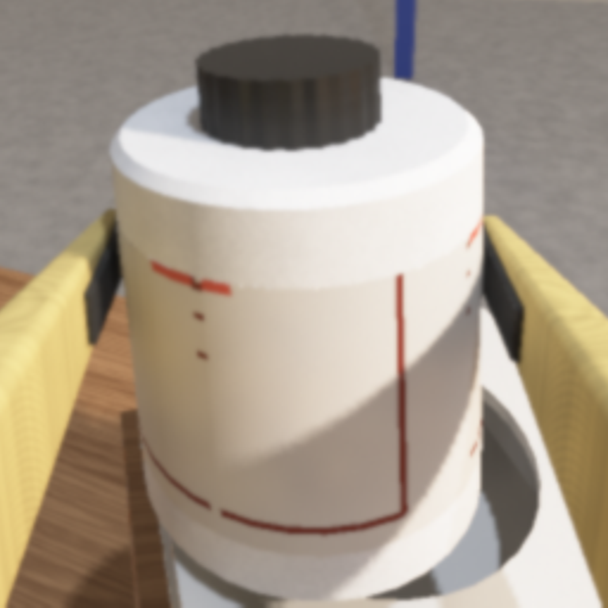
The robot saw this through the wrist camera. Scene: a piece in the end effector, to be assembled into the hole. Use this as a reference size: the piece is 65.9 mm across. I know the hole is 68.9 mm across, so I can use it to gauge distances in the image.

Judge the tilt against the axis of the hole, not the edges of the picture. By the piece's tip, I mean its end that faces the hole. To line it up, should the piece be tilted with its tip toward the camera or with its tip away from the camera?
Tilt it 2° with its tip away from the camera.

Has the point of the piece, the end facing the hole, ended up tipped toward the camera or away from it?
Toward the camera

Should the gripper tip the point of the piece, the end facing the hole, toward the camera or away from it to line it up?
Away from it

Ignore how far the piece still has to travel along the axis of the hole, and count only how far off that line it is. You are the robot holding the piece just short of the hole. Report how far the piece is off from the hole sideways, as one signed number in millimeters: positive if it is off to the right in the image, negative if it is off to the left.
-11.6 mm

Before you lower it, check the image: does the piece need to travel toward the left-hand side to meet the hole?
No

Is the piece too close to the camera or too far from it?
Too close

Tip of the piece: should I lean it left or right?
Left.
